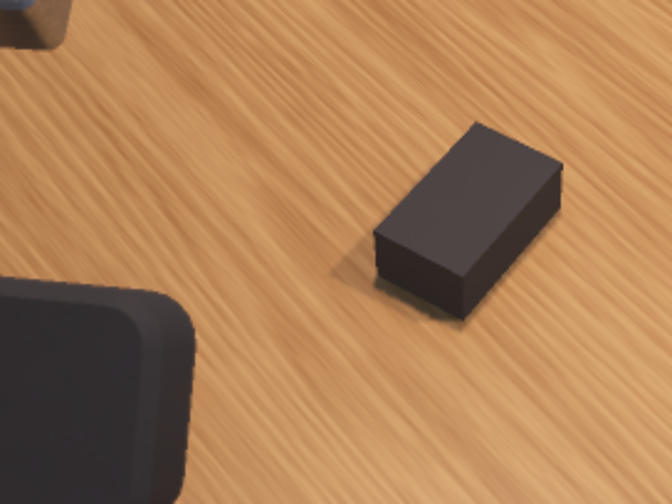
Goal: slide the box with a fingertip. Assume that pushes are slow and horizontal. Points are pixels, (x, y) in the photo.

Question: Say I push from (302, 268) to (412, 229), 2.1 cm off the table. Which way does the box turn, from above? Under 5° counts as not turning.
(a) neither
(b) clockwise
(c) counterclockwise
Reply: a

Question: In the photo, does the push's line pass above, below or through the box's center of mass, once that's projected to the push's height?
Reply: Through it

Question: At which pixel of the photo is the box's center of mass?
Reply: (469, 218)

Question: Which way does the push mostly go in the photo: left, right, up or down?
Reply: right
